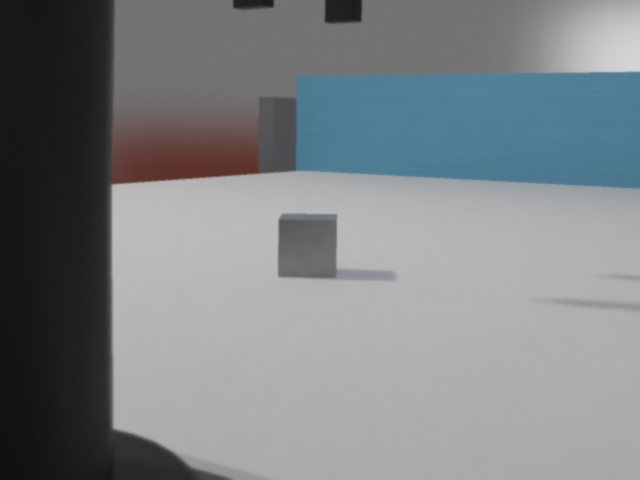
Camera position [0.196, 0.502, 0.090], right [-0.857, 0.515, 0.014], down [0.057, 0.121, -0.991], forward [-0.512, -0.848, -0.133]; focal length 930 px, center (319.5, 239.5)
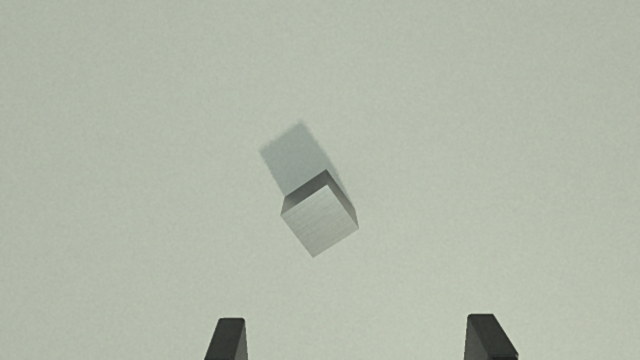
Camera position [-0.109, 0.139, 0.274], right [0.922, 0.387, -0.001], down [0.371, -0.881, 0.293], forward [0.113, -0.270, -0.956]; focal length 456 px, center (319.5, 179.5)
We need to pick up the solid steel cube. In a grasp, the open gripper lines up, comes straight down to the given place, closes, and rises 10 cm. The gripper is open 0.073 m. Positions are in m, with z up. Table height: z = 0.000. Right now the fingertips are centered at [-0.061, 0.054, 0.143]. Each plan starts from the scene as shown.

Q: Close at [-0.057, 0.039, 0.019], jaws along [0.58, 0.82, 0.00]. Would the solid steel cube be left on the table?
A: No.

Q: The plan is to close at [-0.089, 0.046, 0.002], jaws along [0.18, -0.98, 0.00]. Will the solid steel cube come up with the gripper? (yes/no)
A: no

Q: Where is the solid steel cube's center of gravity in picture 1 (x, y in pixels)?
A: [308, 244]

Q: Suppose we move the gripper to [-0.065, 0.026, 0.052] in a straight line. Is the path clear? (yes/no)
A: yes

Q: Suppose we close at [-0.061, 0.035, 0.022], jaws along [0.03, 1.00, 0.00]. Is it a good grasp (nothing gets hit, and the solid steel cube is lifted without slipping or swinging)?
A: Yes

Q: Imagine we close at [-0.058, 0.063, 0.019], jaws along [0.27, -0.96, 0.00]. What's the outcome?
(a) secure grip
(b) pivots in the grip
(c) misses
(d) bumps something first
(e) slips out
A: e
